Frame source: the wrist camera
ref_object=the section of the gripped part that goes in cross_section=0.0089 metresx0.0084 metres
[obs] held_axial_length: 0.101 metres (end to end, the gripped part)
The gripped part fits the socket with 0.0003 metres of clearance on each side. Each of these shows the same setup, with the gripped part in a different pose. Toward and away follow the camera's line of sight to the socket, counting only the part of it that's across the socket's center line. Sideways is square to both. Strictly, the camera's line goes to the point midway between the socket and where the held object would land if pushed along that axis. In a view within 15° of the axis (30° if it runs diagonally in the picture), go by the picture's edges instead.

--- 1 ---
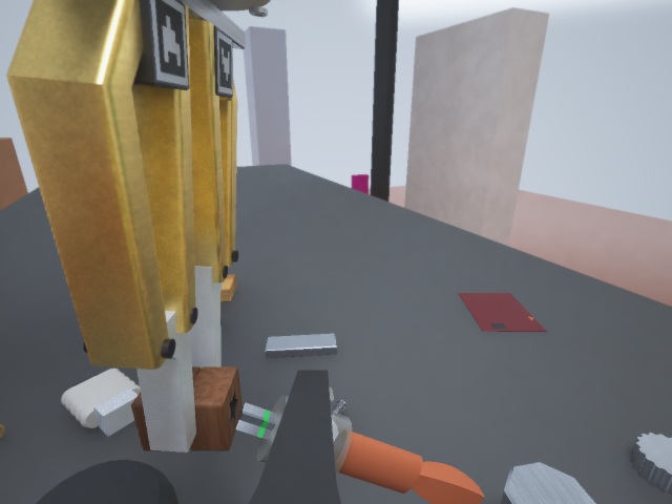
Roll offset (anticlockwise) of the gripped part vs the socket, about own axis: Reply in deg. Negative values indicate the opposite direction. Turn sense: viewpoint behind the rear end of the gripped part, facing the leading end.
-6

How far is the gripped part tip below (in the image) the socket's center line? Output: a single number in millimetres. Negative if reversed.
3

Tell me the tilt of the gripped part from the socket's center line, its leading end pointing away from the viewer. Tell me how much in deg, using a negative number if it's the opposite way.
-23
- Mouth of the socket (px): (233, 407)

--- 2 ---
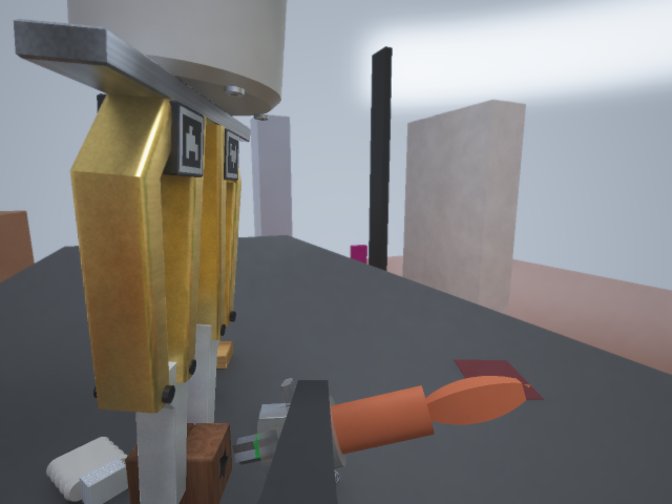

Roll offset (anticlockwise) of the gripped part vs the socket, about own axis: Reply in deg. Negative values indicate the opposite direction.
-11

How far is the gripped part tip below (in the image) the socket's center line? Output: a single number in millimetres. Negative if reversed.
-4

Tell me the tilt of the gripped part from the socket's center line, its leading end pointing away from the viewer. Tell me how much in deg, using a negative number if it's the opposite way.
11
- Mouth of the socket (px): (223, 464)

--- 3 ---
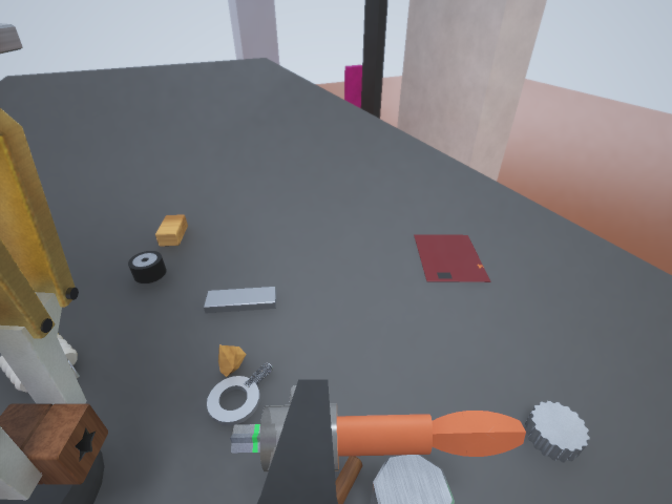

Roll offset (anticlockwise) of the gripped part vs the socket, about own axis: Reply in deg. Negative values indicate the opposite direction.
-13

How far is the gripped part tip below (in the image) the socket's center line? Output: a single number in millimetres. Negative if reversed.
-1

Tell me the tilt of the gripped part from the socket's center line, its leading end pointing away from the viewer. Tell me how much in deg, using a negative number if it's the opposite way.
2
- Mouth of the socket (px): (85, 443)

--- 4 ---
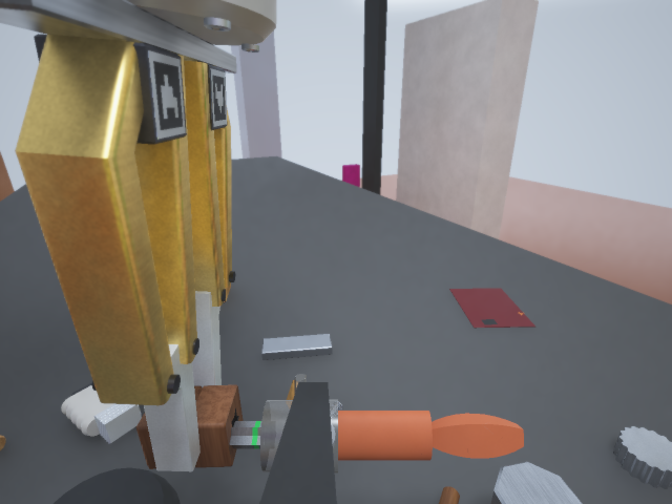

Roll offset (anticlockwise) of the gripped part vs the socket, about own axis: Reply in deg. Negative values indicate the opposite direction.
-25

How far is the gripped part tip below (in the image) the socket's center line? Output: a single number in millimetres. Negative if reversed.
4

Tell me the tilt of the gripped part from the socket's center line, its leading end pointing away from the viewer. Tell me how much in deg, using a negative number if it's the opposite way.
1
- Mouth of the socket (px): (235, 424)

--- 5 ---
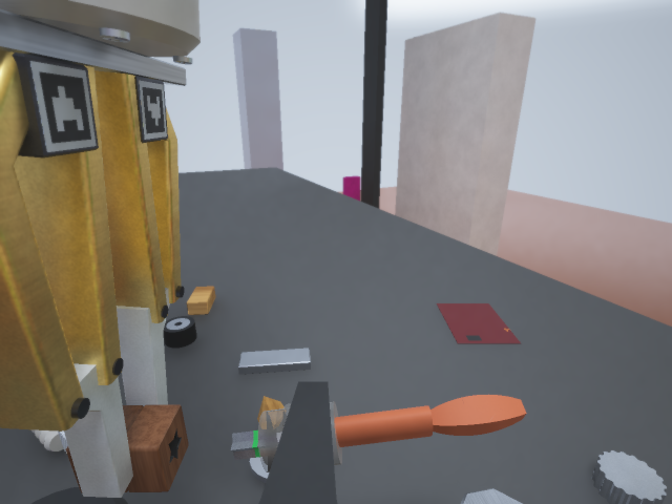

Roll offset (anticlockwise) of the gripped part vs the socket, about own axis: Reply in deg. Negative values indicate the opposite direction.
26

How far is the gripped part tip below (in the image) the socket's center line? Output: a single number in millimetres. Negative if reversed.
0

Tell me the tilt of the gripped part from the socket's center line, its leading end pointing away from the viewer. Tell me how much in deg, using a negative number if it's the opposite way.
6
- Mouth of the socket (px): (175, 446)

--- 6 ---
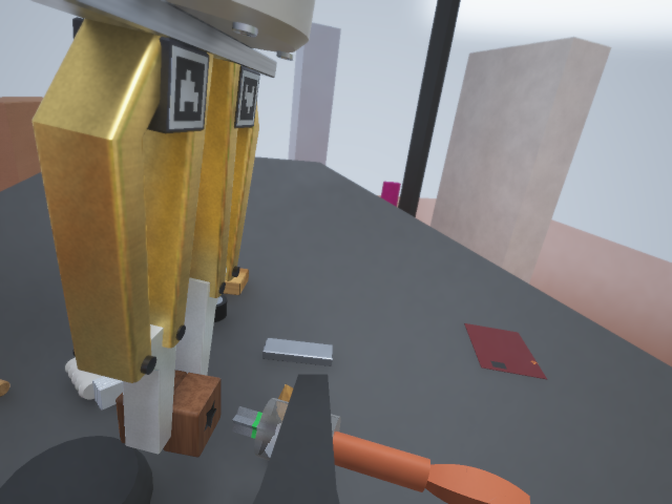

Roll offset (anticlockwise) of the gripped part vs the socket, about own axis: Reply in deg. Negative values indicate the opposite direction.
19

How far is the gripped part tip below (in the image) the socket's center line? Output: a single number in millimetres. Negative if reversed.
-1

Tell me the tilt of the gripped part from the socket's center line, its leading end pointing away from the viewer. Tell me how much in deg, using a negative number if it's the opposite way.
6
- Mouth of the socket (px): (210, 416)
